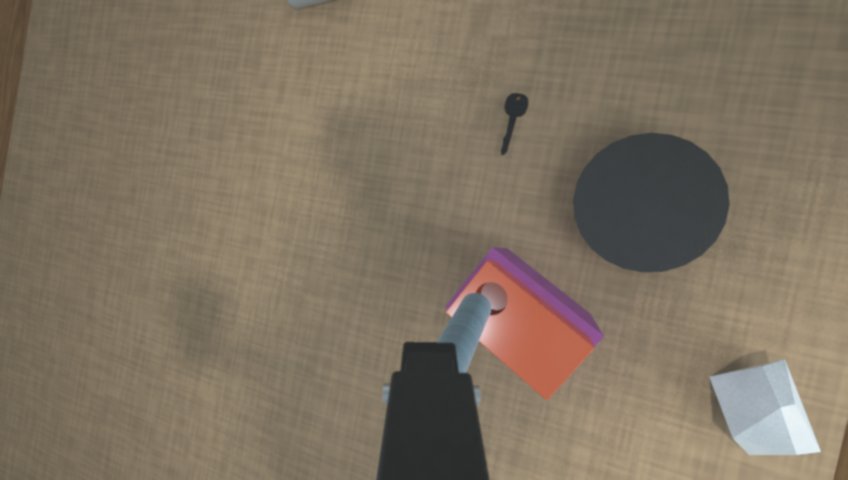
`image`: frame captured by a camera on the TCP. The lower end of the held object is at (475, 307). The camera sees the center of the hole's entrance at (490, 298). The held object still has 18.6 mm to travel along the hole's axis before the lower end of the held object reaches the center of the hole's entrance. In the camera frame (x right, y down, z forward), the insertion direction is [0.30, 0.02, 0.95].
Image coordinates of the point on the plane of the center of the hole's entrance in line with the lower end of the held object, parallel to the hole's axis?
(481, 302)
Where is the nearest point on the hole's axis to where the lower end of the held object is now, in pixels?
(485, 302)
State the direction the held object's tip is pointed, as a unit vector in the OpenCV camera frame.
[0.31, -0.24, 0.92]
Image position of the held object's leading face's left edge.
(460, 306)
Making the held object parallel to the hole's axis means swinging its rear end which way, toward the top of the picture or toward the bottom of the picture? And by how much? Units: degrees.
up, 15°
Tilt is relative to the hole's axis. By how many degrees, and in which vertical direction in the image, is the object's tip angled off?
15° up
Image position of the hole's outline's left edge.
(474, 298)
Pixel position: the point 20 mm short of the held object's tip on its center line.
(467, 323)
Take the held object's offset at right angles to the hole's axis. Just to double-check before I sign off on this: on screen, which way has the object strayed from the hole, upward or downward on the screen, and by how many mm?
Downward, 2.5 mm
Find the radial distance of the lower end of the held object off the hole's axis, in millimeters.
5.8 mm
